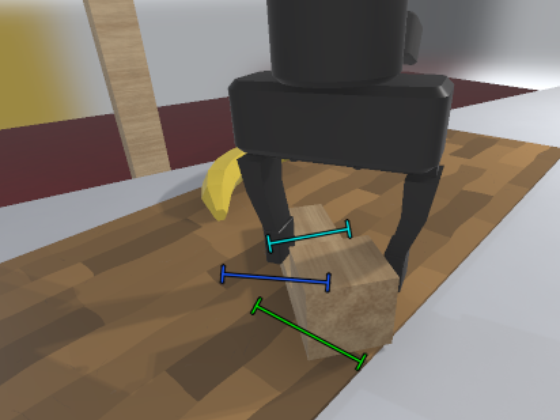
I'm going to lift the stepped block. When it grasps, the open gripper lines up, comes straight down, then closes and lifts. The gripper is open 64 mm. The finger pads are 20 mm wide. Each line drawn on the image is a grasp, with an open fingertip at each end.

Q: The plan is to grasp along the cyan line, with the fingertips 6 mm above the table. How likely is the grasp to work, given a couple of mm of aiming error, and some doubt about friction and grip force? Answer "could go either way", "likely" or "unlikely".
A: likely
